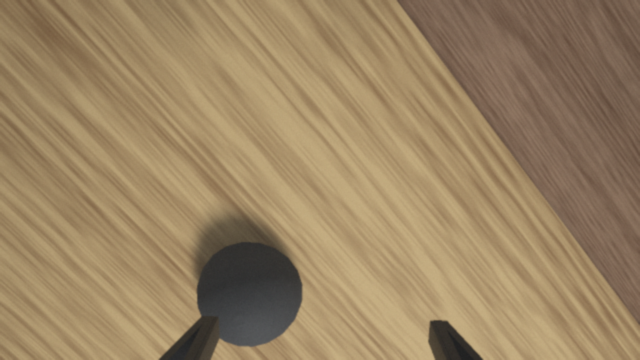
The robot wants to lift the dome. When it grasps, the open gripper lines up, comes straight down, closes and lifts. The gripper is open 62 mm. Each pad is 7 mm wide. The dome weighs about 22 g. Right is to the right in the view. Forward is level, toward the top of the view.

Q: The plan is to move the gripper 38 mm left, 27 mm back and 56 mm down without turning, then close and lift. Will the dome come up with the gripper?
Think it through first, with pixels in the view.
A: Open fingertips: [170, 306] and [308, 308]
Their height above the table: 20 mm
Way in: clear.
The fingers overlap it by 6 mm from their tips.
They meet a corner or a slope.
That's too steep for friction to hold.
Answer: No.
